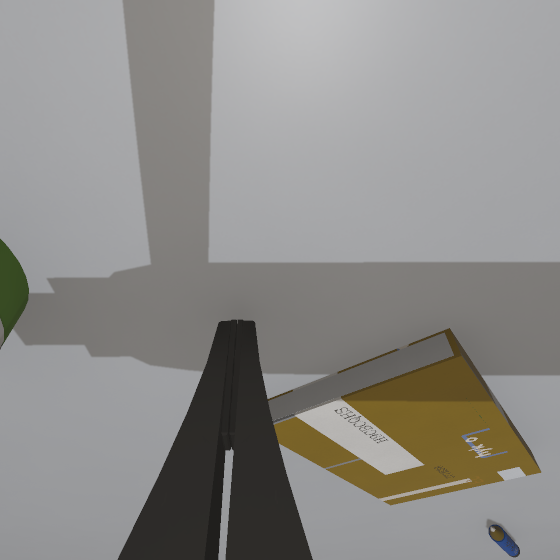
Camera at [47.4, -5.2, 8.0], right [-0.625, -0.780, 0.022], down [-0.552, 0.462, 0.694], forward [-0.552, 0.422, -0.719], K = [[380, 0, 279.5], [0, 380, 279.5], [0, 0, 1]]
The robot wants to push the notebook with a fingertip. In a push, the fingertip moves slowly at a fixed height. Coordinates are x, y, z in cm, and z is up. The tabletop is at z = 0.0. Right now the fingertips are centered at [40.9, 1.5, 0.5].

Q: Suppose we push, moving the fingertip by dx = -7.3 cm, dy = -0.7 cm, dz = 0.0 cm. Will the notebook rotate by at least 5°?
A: No
